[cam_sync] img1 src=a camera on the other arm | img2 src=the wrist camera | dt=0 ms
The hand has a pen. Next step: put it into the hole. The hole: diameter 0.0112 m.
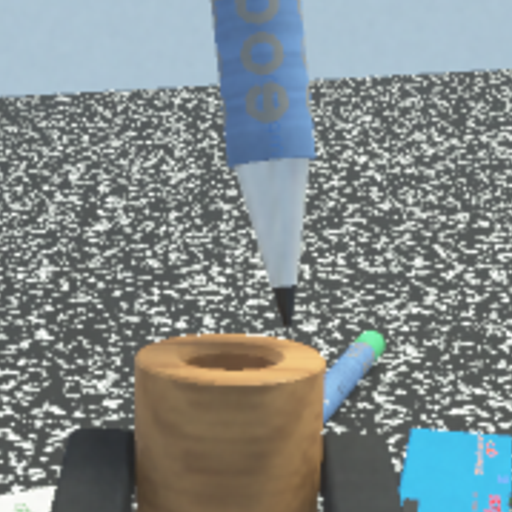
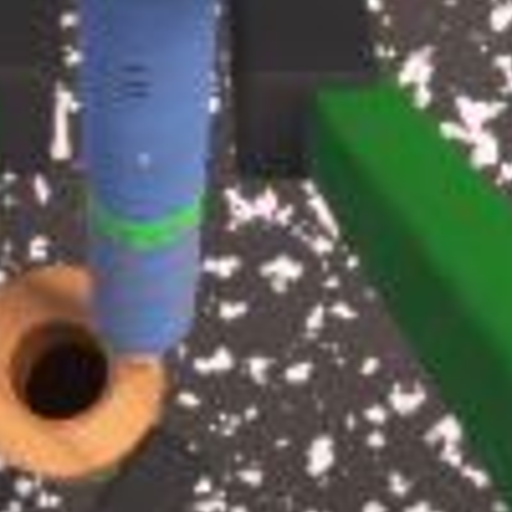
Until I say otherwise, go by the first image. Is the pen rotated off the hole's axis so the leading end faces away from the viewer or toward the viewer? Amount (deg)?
toward, 11°

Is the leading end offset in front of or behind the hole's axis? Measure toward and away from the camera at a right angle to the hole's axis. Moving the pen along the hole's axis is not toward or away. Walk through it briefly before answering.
Leading end at (288, 326), hole at (230, 355)
Gap along the axis ≈ 2.4 mm
Pushed straight in, it lands at (287, 344)
Its miss has a component of 12.4 px away from the viewer
Scale that way ≈ 2.05 px/mm
Offset = 12.4 / 2.05 = 6.0 mm
=> behind

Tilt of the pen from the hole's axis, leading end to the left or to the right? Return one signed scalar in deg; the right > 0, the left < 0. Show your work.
Leading end at (288, 326)
30 mm back along its center line: (263, 75)
If it were straight, that would be at (297, 71)
The difference has a component of 33.6 px to the left
At about 8.45 px/mm, that's 33.6 / 8.45 = 4.0 mm
Its tail end leans asin(4.0 / 30) = 8° that way, so its leading end points to the right
=> 8

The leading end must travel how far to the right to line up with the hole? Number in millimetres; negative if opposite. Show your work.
Leading end at (288, 326), hole at (230, 355)
Gap along the axis ≈ 2.4 mm
Pushed straight in, it lands at (287, 344)
Its miss has a component of 56.7 px to the right
Scale that way ≈ 8.14 px/mm
Offset = 56.7 / 8.14 = 7.0 mm
=> -7.0

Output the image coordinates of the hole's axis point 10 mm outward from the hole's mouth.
(232, 273)

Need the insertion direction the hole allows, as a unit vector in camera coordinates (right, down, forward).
[-0.02, 0.93, 0.35]

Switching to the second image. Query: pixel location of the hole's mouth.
(58, 369)

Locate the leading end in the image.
(141, 364)

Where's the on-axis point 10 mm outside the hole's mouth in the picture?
(54, 363)

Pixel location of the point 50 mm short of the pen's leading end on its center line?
(143, 199)

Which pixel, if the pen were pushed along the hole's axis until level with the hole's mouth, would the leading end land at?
(141, 365)

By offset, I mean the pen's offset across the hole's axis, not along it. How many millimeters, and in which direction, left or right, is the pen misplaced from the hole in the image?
9.2 mm, right
